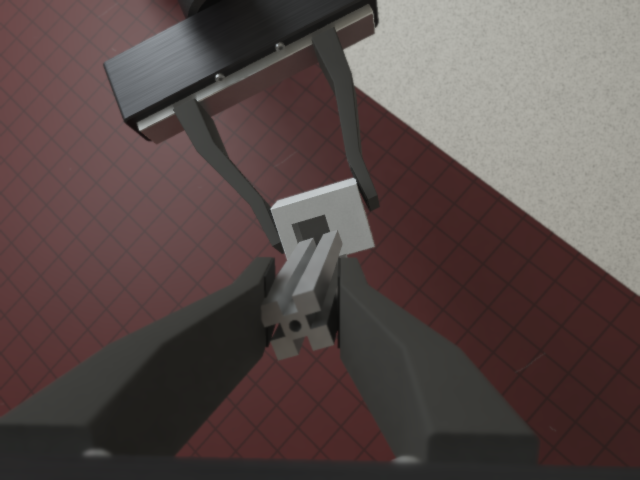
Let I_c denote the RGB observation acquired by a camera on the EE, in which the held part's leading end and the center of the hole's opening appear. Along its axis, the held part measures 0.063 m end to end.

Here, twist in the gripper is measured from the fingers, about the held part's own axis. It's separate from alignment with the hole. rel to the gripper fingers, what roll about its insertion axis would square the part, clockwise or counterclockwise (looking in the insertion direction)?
clockwise

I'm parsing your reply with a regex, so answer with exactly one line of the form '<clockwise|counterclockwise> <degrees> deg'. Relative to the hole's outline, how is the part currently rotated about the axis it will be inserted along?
counterclockwise 3 deg

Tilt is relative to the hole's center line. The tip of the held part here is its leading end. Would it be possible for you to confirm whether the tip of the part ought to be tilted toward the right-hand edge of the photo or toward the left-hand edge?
It ought to be tilted toward the left-hand edge.

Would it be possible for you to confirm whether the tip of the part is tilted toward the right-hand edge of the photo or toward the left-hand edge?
It is tilted toward the right-hand edge.

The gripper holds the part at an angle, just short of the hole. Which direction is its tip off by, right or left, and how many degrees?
Right, 5 degrees

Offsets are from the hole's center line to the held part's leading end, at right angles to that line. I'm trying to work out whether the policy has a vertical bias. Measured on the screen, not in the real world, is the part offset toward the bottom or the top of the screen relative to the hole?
Top

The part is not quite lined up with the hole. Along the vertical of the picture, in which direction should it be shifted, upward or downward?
Downward

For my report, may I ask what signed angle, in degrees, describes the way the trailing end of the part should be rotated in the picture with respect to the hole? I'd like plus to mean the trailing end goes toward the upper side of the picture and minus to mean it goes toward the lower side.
+2°

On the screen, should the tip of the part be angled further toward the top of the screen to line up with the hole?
No

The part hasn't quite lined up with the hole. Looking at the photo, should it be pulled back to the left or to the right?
It should be pulled back to the left.
